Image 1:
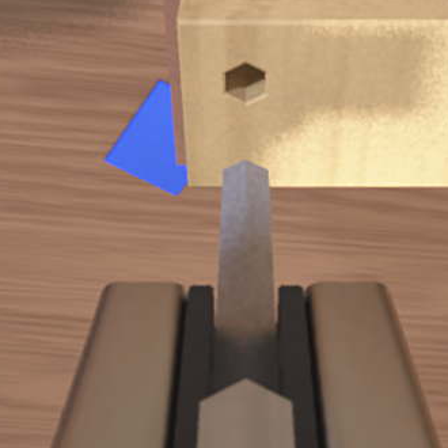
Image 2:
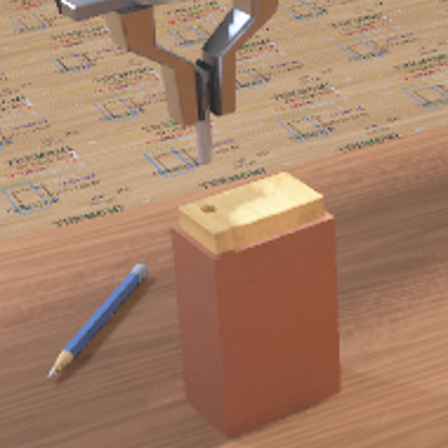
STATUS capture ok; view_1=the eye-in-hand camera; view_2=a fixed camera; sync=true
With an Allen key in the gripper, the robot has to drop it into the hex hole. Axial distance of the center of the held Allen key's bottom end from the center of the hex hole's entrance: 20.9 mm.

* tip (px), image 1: (245, 178)
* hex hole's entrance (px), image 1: (245, 84)
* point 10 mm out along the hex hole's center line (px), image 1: (245, 124)
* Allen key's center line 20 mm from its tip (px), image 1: (245, 320)
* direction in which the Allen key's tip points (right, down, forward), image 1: [0.00, -0.58, 0.81]
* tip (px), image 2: (206, 162)
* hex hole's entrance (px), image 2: (209, 208)
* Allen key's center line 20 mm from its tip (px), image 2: (202, 116)
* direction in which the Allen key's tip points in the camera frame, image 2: [0.06, 0.89, 0.45]
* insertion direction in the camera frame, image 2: [0.06, 0.89, 0.45]
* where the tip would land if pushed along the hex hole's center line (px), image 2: (209, 208)
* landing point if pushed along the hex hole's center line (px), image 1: (245, 83)
